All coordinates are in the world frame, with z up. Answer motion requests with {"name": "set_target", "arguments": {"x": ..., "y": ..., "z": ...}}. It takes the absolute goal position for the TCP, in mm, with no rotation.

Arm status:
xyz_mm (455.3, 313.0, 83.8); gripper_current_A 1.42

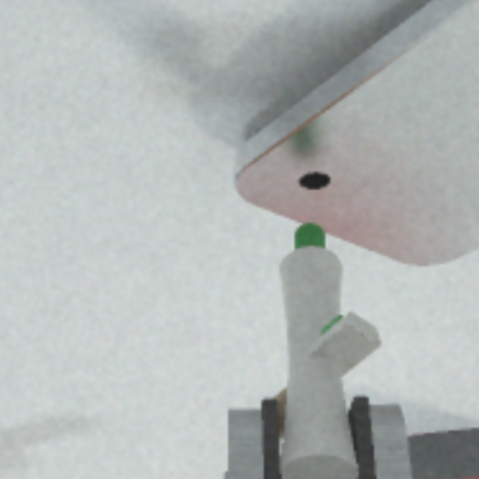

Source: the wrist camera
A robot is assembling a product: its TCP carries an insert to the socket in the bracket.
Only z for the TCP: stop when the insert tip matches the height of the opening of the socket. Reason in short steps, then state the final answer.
Now at (455.3, 313.0, 83.8)
Move by (0.0, 0.0, -7.4)
x: 455.3 + 0.0 = 455.3
y: 313.0 + 0.0 = 313.0
z: 83.8 - 7.4 = 76.4
Final answer: {"name": "set_target", "arguments": {"x": 455.3, "y": 313.0, "z": 76.4}}
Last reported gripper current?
1.42 A
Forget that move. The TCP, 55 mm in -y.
{"name": "set_target", "arguments": {"x": 455.3, "y": 258.0, "z": 83.8}}
